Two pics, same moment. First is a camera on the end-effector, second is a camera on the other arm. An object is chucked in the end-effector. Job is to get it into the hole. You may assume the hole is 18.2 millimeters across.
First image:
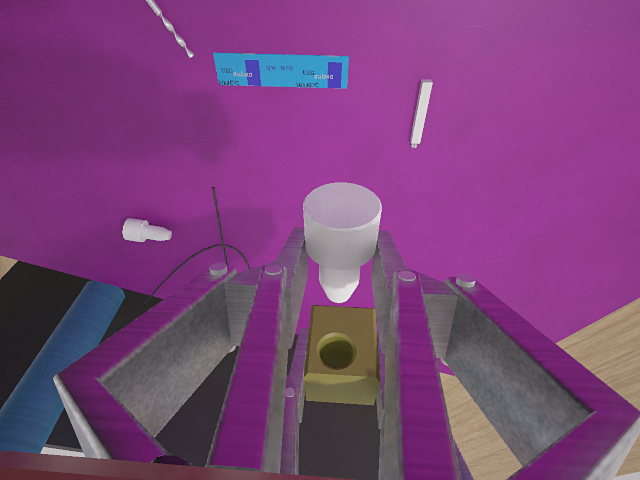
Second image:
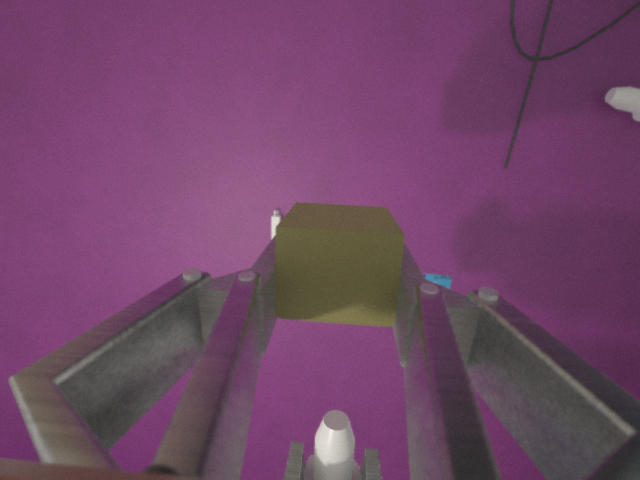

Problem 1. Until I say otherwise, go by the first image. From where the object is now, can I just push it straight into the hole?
Yes. It's lined up and straight, so slide it straight in.
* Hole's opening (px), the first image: [336, 350]
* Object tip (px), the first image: [338, 292]
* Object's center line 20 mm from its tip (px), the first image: [339, 260]
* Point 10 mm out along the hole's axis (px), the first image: [336, 340]
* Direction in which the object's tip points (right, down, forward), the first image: [0.01, 0.73, 0.69]
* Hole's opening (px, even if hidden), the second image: [343, 305]
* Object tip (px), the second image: [336, 419]
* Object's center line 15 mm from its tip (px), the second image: [334, 449]
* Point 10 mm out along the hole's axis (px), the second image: [342, 329]
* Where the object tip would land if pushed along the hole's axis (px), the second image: [344, 305]
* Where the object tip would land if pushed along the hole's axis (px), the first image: [336, 351]
